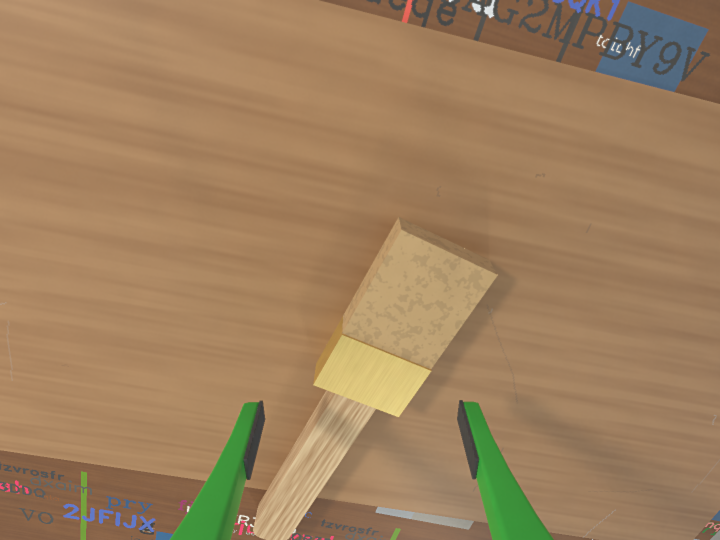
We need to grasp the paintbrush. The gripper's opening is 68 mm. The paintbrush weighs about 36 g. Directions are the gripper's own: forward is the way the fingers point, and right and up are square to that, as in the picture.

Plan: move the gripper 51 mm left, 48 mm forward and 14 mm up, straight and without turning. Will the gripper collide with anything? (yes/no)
yes
